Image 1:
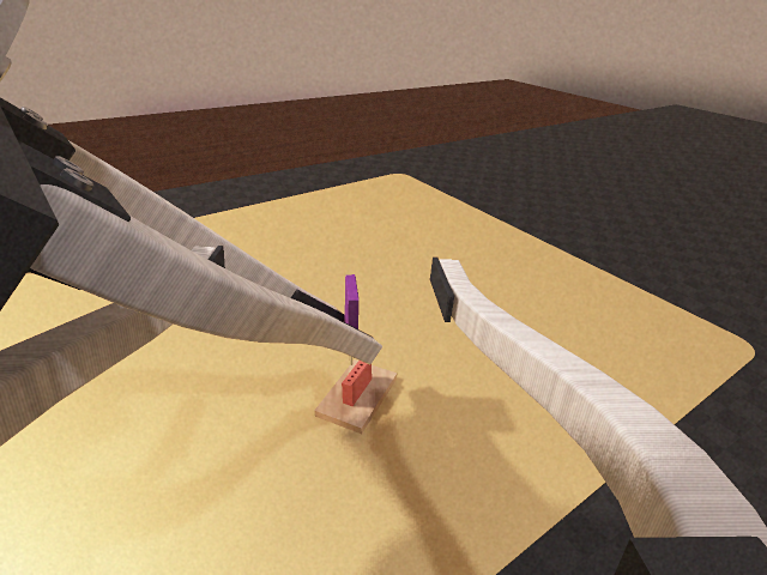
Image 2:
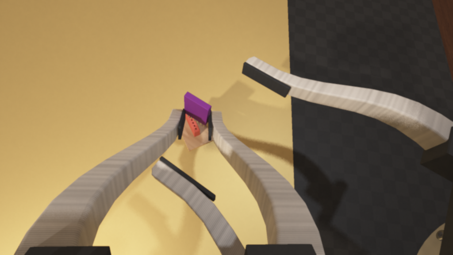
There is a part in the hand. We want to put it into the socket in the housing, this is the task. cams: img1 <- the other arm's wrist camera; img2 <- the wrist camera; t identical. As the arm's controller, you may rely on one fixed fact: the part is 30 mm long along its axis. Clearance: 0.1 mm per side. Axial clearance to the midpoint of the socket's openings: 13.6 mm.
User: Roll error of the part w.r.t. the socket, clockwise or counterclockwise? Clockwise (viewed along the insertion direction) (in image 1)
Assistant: Counterclockwise
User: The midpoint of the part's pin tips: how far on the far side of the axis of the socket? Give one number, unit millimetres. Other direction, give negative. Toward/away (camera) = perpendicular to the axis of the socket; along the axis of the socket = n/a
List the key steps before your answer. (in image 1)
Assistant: Image 1: bottom at (350, 353), socket at (357, 370)
Image 2: bottom at (196, 121), socket at (192, 121)
Let g be the gap along the axis, d the offset away from image 1's camera, and s the offset to the right in image 1
s ≈ -2.5 mm
In image 1 it looks 6.5 mm out along the axis: 0.74 g + 0.68 d + 0.01 s = 6.5
In image 2 it looks 2.4 mm across the axis (right is positive): -0.78 d + 0.63 s = 2.4
Solving: g = 13.5 mm, d = -5.1 mm
Answer: -5.1
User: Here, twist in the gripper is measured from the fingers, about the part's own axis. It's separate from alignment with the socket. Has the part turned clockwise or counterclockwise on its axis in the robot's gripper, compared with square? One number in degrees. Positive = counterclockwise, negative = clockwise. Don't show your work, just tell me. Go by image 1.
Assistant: -30
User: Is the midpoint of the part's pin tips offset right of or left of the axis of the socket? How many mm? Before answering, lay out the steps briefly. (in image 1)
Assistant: Bottom at (350, 353), socket at (357, 370)
Gap along the axis ≈ 13.6 mm
Pushed straight in, it lands at (351, 379)
Its miss has a component of 6.4 px left
Scale that way ≈ 2.52 px/mm
Offset = 6.4 / 2.52 = 2.5 mm
Answer: Left, 2.5 mm
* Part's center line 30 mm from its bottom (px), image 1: (352, 286)
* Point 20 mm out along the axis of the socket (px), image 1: (356, 331)
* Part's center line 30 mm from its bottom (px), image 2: (197, 100)
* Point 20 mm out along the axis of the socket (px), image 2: (192, 110)
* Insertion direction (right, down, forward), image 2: [-0.13, 0.33, 0.94]
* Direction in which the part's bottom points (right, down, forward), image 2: [-0.16, 0.36, 0.92]
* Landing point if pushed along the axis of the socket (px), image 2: (196, 127)
